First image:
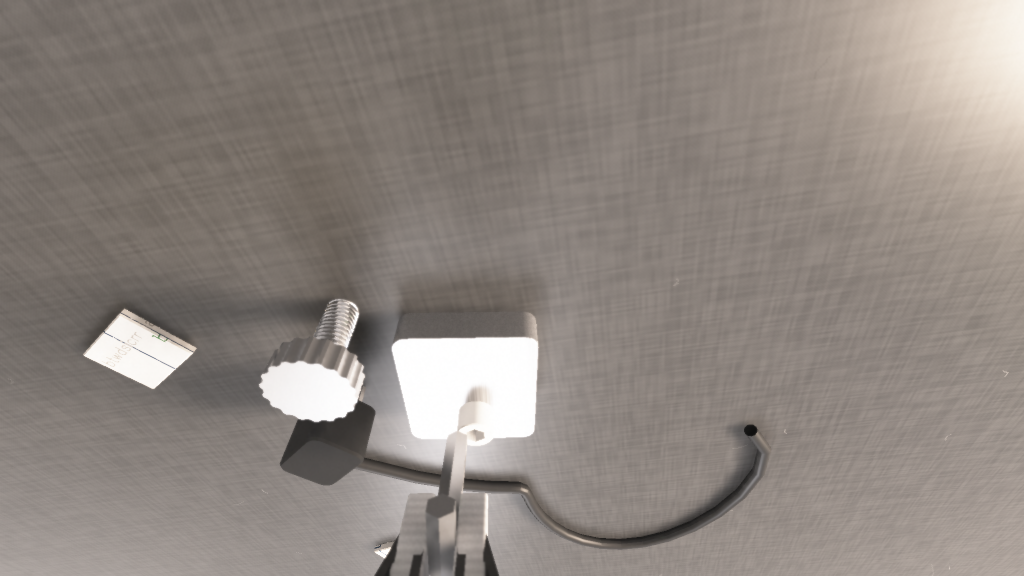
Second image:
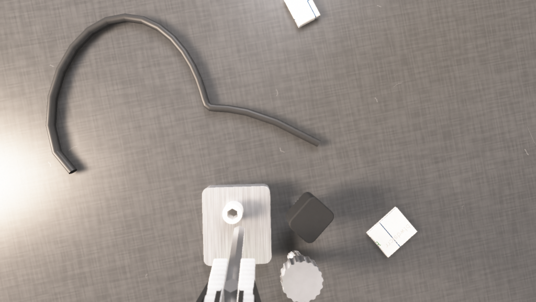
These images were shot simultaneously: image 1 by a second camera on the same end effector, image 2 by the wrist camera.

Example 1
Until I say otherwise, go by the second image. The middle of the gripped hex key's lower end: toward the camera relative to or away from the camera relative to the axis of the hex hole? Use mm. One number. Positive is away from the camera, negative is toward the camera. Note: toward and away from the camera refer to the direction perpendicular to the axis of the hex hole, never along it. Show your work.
The second image: leading end at (239, 230), hex hole at (232, 214)
The first image: leading end at (457, 438), hex hole at (475, 435)
Let g be the gap along the axis, d the offset away from the second image's camera, and s the offset to the right in the second image
s ≈ 8.3 mm
In the second image it looks 8.1 mm out along the axis: 0.28 g + 0.96 d - 0.08 s = 8.1
In the first image it looks 1.3 mm out along the axis: 0.83 g - 0.54 d - 0.13 s = 1.3
Solving: g = 7.4 mm, d = 7.0 mm
Final answer: 7.0

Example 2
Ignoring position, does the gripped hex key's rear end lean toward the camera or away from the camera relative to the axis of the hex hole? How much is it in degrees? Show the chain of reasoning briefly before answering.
If it were straight, the gripped hex key would be seen about 19° from end-on
It's seen about 38° from end-on
Its rear end leans 38 - 19 = 19° away from the camera, so its leading end points toward the camera
Final answer: away, 19 deg
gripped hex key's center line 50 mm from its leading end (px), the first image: (442, 560)
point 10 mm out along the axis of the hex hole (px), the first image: (473, 458)
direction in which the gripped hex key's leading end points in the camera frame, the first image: [-0.03, -0.33, 0.94]
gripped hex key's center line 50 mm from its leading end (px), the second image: (231, 293)
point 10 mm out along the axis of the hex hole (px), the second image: (230, 218)
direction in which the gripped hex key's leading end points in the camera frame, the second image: [-0.03, -0.33, 0.94]
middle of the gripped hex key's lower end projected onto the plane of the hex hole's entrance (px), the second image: (240, 226)
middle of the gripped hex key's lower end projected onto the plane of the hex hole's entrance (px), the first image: (459, 421)

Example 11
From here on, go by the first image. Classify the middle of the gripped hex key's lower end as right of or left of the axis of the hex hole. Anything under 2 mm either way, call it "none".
left

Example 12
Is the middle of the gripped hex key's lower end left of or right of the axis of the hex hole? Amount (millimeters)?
left, 6.5 mm

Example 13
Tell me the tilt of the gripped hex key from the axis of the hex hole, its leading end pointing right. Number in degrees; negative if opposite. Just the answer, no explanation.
1
